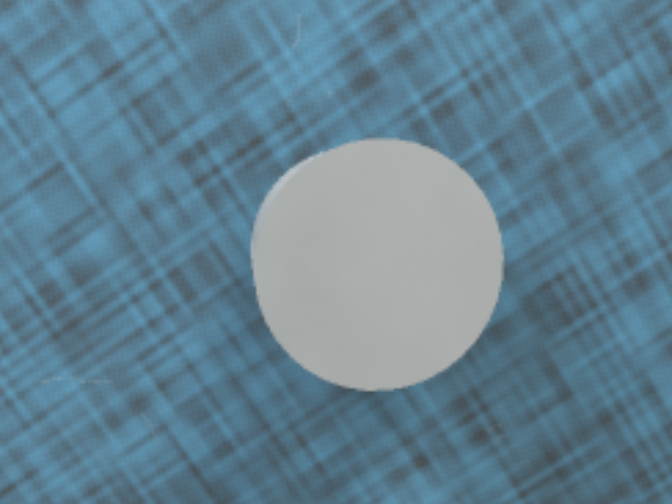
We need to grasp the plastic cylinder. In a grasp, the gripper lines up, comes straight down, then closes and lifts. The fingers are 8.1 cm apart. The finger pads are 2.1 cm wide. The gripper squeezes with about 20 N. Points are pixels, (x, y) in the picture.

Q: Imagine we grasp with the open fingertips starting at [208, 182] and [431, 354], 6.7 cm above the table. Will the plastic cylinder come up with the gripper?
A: No
